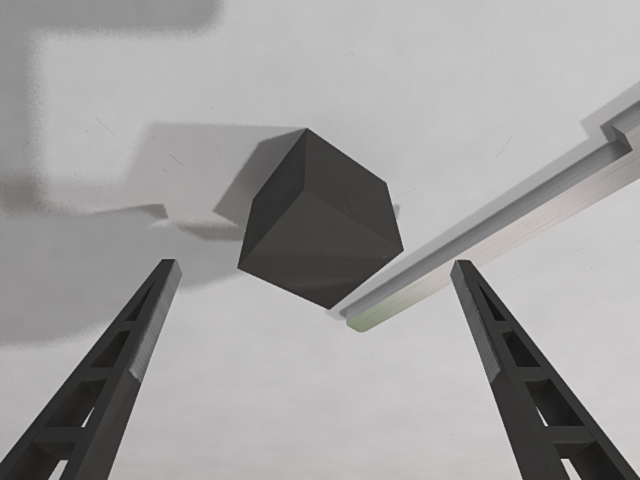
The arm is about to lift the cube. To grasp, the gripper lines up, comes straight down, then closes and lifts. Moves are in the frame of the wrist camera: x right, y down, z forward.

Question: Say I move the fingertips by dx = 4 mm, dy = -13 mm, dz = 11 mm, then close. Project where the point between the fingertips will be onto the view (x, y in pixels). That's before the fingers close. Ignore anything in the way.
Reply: [328, 228]

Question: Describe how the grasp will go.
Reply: It's held firmly, and lifts cleanly.
